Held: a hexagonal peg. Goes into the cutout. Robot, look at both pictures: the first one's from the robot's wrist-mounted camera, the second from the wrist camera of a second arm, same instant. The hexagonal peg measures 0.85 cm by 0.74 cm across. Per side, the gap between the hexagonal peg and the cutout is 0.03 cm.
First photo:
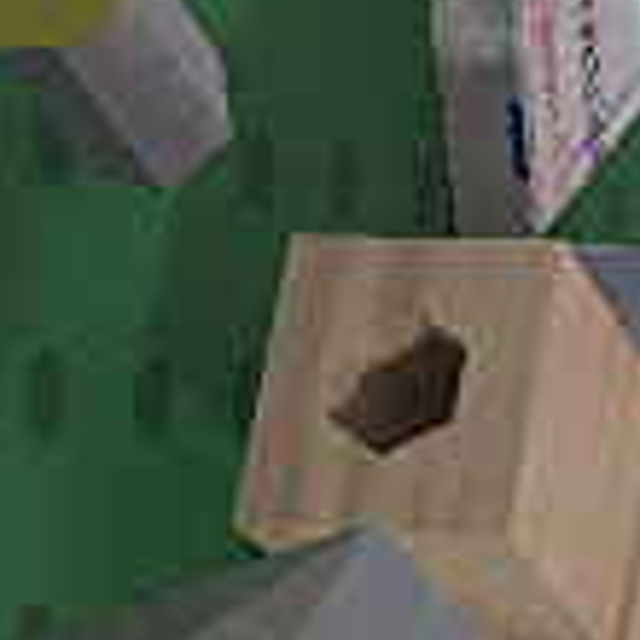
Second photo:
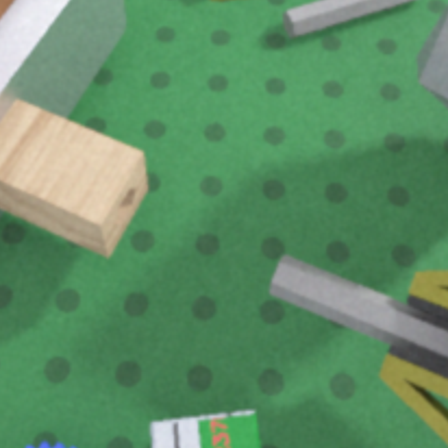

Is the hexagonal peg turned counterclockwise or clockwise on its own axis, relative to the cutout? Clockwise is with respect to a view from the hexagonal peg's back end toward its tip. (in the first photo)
counterclockwise

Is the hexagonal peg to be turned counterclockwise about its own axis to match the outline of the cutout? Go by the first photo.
no

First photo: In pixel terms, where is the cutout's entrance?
(396, 382)

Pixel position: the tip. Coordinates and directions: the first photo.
(157, 119)

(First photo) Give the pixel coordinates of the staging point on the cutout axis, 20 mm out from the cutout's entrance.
(276, 241)

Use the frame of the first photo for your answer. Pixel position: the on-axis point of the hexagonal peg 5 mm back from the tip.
(123, 74)

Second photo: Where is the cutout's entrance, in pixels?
(125, 205)

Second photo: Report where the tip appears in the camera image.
(277, 273)

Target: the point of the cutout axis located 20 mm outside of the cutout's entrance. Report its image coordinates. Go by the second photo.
(210, 243)

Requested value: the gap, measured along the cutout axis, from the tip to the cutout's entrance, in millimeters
35.0

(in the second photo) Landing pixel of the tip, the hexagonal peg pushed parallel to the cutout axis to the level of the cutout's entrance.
(126, 207)

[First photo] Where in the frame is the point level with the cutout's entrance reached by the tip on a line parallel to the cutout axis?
(382, 382)
